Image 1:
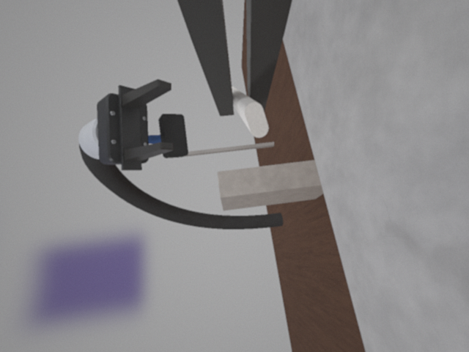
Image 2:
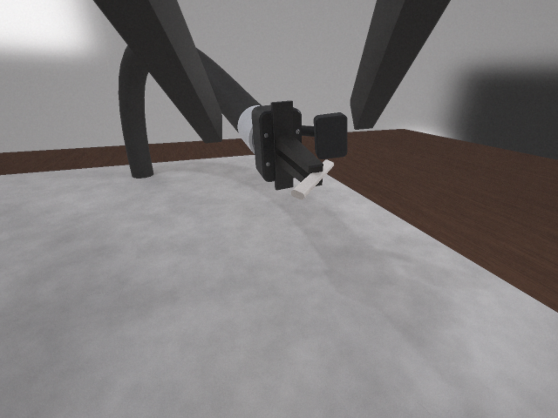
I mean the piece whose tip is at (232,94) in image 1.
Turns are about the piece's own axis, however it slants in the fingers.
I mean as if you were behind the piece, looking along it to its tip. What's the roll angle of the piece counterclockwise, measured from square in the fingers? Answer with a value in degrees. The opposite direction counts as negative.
+16

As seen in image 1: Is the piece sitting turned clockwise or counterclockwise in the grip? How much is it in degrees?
Counterclockwise, 16 degrees

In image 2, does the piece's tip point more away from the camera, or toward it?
Toward

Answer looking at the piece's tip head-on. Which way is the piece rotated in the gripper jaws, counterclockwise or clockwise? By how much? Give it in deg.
Clockwise, 16 degrees
